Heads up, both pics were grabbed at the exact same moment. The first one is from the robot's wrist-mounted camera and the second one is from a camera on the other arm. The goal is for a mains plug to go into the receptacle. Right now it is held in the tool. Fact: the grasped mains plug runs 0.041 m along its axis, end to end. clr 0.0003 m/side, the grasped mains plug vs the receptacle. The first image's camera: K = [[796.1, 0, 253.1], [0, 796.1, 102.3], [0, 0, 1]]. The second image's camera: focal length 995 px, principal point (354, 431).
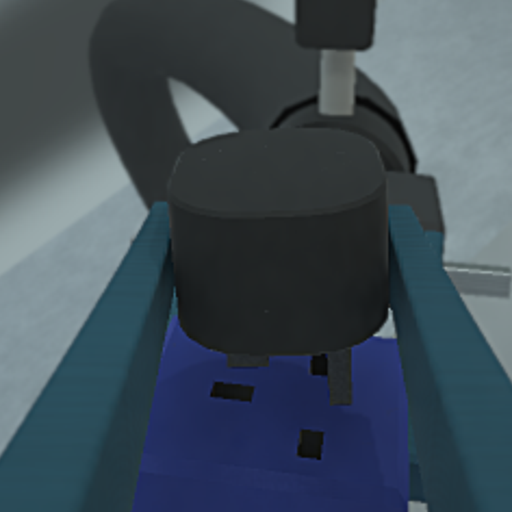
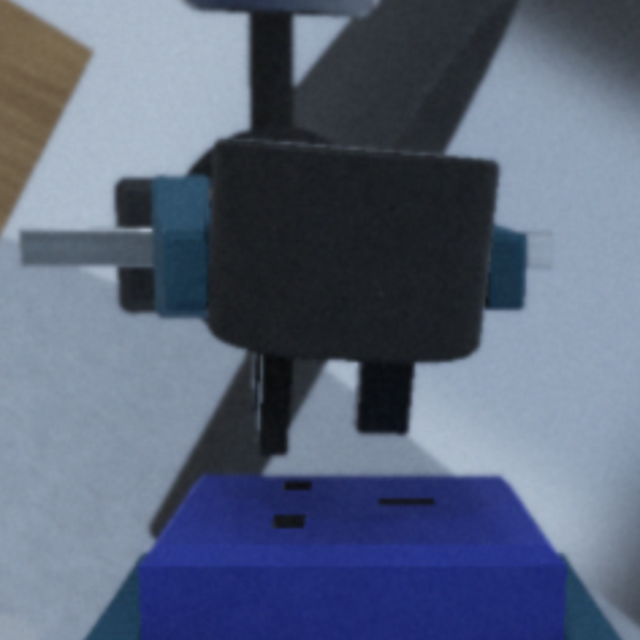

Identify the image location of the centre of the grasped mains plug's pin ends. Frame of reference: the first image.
(287, 361)
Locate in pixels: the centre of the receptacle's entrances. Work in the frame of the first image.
(269, 396)
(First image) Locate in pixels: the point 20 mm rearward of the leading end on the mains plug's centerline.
(282, 268)
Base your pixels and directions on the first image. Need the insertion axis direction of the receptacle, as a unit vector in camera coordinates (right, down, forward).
[0.00, 0.92, 0.38]
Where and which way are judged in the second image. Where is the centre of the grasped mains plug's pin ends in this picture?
(331, 429)
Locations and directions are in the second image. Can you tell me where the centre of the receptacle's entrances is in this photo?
(356, 501)
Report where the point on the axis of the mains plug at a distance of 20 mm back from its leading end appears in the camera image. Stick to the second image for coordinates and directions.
(340, 297)
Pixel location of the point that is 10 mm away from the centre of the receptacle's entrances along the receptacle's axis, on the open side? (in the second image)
(356, 436)
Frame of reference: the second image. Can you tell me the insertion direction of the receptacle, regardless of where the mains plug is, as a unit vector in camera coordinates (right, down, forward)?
[0.00, 0.98, 0.18]
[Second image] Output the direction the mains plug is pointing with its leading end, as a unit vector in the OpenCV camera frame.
[-0.08, 0.96, 0.28]
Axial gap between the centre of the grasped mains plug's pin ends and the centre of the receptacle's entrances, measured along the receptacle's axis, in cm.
1.1 cm
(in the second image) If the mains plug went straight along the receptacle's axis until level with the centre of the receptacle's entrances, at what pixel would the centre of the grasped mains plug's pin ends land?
(331, 499)
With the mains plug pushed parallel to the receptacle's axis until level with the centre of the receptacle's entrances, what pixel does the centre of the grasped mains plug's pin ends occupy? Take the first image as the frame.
(286, 404)
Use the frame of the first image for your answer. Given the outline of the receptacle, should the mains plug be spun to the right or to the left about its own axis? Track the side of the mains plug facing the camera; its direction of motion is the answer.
Left
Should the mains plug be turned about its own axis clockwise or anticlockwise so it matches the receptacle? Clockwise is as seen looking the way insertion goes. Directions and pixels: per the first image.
Clockwise
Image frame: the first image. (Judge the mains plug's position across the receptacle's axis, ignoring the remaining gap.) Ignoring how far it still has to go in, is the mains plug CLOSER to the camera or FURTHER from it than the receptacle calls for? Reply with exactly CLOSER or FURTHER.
CLOSER
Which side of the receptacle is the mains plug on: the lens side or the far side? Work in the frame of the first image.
the lens side
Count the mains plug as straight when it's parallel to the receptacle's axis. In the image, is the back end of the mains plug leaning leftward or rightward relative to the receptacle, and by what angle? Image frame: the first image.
Leftward, 4°
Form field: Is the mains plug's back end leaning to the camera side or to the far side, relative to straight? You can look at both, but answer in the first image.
The back end leans 7° to the far side.
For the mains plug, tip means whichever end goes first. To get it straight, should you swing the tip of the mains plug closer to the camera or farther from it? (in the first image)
farther
